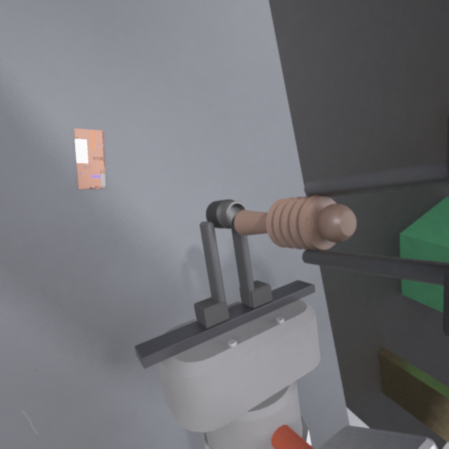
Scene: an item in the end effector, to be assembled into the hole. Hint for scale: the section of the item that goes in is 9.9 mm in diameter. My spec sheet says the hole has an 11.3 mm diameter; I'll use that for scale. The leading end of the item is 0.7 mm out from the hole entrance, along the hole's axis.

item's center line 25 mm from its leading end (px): [268, 222]
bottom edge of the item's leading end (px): [239, 231]
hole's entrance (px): [237, 213]
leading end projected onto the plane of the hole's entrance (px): [238, 222]

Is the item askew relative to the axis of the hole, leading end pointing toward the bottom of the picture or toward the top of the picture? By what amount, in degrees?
0.0°
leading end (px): [239, 222]
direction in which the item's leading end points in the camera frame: [-0.50, -0.01, 0.87]
